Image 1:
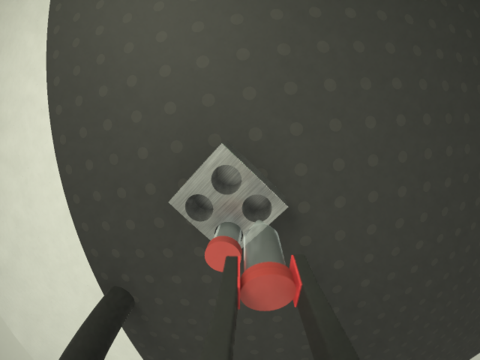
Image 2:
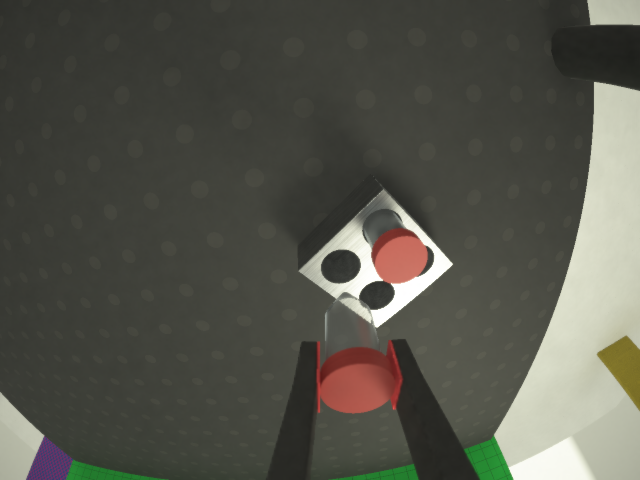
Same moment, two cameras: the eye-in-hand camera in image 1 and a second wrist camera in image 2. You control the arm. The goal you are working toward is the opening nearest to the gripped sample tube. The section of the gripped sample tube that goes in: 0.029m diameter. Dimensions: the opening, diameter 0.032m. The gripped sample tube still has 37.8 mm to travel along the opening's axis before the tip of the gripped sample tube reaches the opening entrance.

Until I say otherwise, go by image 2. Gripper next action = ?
Swing the gripped sample tube's tail end 3° to the right and 8° further from the camera, pivoting on its tip. Move the gripped sample tube 2.0 mm to the right. Then push it straight in.
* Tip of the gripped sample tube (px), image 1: (258, 223)
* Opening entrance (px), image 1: (256, 208)
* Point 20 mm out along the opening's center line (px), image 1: (256, 215)
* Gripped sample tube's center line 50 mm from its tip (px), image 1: (263, 258)
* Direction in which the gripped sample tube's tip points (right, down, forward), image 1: [0.00, -0.35, 0.94]
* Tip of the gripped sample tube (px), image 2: (345, 296)
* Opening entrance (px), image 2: (341, 267)
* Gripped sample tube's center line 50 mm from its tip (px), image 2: (351, 342)
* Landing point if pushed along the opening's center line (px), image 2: (338, 267)
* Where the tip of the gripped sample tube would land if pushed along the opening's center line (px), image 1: (258, 208)
